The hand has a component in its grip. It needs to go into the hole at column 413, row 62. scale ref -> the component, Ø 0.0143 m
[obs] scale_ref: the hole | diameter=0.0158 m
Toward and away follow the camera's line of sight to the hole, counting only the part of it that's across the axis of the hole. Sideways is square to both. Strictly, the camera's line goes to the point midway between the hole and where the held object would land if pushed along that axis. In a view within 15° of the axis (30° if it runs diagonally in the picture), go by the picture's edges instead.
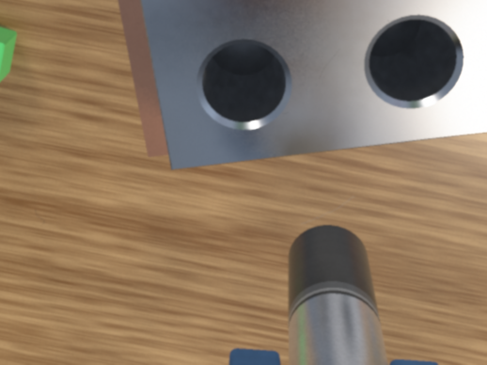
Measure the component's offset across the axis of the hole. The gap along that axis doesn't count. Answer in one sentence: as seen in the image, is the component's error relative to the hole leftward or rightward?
Its error is leftward.

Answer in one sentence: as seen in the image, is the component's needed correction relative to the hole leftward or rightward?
Its needed correction is rightward.

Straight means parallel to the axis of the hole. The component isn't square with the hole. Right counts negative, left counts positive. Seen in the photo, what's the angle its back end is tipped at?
3.0°

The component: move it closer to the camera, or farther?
Closer
